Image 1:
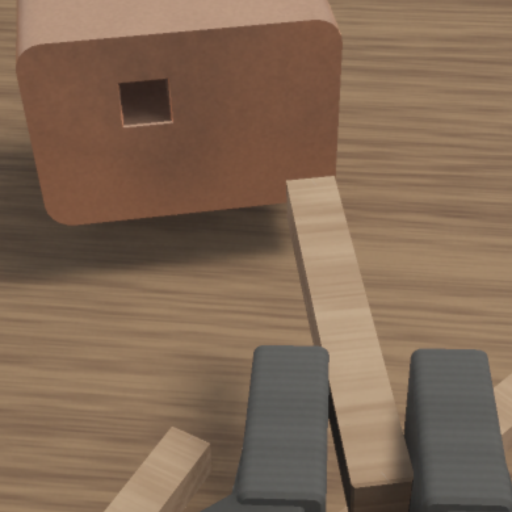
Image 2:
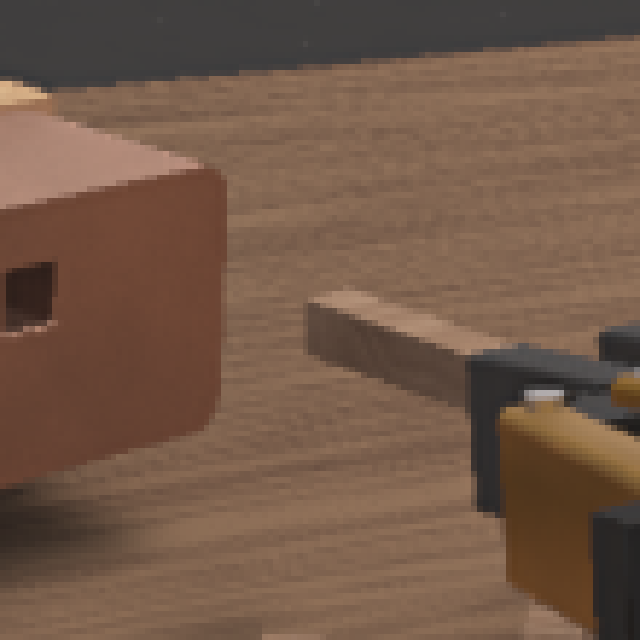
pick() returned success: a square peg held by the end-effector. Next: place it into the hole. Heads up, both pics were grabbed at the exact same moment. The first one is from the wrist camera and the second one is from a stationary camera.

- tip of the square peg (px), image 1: [309, 196]
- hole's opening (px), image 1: [145, 103]
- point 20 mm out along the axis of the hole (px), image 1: [155, 177]
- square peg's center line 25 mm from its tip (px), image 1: [337, 314]
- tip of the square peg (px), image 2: [325, 320]
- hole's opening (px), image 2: [30, 298]
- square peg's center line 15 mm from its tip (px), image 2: [411, 350]
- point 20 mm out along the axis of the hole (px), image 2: [144, 337]
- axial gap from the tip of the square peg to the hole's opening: 28.0 mm
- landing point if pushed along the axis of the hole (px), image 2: [165, 267]
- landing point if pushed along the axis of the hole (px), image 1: [279, 91]
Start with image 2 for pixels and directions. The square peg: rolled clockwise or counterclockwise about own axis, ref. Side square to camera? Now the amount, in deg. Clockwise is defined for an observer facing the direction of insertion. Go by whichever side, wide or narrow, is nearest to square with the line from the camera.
Hard to tell from this view: somewhere between 4° counterclockwise and 36° counterclockwise. I'd look again from closer, or from another side.
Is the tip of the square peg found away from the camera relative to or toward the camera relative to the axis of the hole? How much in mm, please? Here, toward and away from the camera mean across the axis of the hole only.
20.2 mm away
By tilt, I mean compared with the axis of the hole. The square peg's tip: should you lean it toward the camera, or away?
toward
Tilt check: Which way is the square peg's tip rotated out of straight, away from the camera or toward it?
The tip is rotated 2° away from the camera.
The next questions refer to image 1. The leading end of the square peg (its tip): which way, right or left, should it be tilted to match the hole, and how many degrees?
Left, 2°
